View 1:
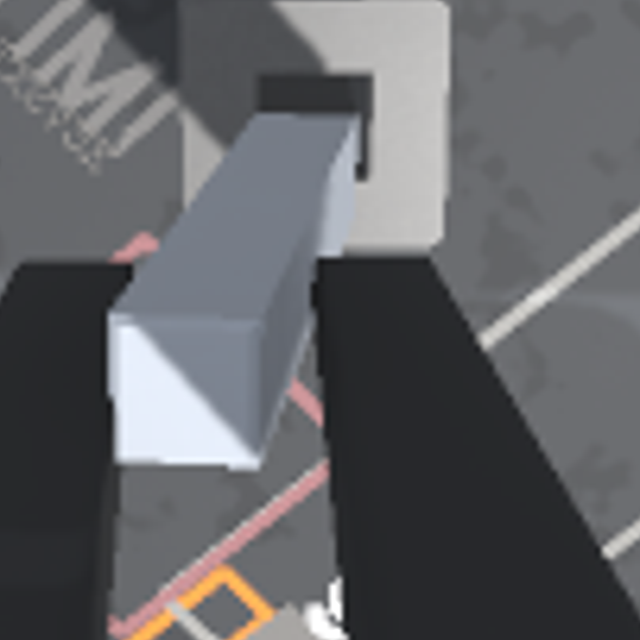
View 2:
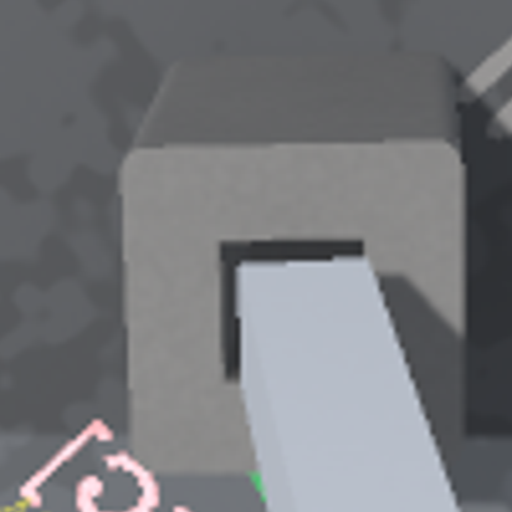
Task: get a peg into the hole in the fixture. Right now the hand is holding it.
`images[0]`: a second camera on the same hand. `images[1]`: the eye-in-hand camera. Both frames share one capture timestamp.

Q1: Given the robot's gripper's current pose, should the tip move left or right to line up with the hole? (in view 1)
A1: right
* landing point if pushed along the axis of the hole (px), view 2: [306, 295]
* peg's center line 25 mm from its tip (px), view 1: [269, 231]
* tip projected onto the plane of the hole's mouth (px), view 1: [303, 138]
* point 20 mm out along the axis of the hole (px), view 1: [325, 210]
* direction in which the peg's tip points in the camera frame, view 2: [-0.04, -0.44, 0.90]
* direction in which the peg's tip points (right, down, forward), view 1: [0.23, -0.23, 0.95]

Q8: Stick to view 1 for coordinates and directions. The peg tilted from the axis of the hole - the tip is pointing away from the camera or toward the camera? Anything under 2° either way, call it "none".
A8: away

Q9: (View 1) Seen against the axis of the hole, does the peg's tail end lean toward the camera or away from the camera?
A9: toward
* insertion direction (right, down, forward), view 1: [0.09, -0.36, 0.93]
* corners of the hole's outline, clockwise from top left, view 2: [220, 243], [363, 240], [365, 379], [224, 381]
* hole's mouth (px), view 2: [293, 311]
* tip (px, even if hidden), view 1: [306, 162]
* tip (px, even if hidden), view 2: [303, 319]
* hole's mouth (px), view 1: [314, 126]

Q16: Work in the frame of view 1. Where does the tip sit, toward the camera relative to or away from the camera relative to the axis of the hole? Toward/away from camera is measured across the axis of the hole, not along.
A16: away
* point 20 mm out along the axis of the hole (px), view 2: [279, 398]
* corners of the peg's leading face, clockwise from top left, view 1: [263, 119], [350, 120], [349, 205], [262, 203]

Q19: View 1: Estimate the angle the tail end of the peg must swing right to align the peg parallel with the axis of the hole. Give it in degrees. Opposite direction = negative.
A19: 6

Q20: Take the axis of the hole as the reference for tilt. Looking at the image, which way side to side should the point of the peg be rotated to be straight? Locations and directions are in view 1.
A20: Left

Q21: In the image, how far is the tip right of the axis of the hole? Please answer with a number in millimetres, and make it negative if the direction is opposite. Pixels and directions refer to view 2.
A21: 0.8
